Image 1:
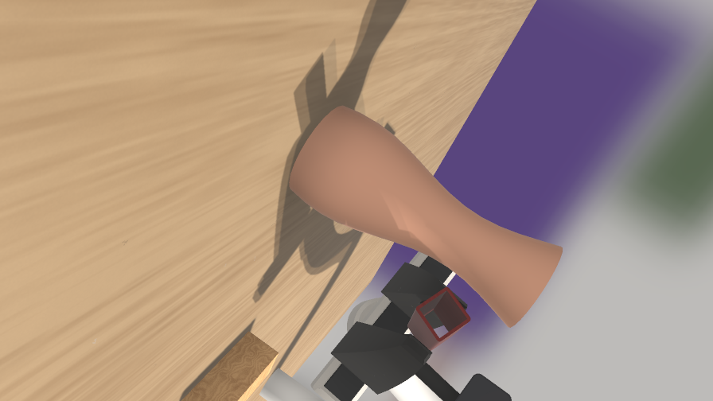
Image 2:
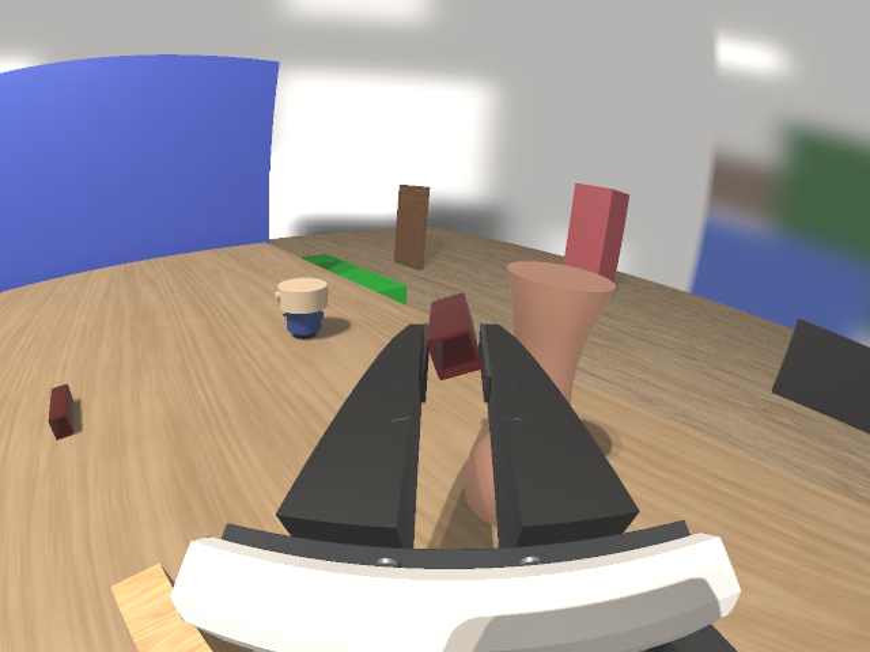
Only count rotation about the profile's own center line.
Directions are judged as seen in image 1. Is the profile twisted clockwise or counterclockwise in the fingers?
clockwise
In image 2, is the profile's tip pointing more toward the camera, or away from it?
away
